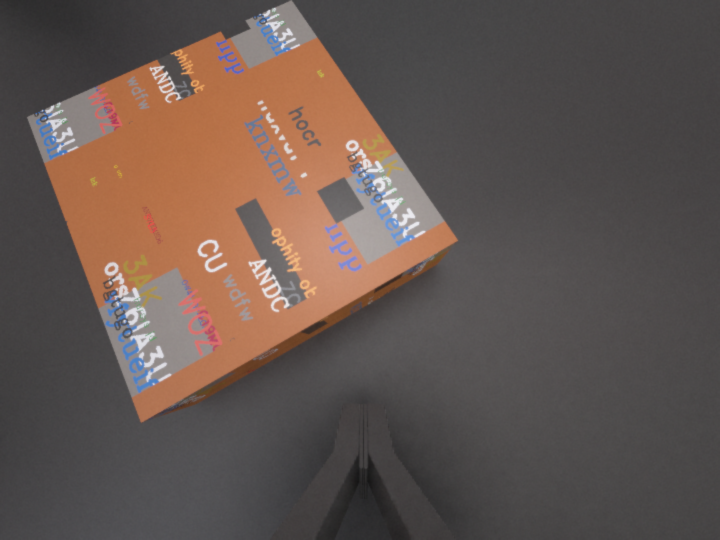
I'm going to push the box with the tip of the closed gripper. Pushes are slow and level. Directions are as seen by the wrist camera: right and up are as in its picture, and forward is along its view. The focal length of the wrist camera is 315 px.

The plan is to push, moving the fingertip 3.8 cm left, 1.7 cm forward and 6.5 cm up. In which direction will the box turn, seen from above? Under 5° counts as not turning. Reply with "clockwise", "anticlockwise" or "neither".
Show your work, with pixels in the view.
The push goes from [363, 418] to [274, 248].
In the view, it goes mostly up.
The center of mass is at [245, 195].
The push's line passes through the center of mass.
Pushing up, through the center of mass, slides it with almost no turn.
Answer: neither

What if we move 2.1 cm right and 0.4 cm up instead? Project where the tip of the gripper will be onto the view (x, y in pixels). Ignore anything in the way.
[419, 407]

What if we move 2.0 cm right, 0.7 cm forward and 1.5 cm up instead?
[414, 373]

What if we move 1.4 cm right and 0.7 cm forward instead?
[397, 410]

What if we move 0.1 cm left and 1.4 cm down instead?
[361, 456]
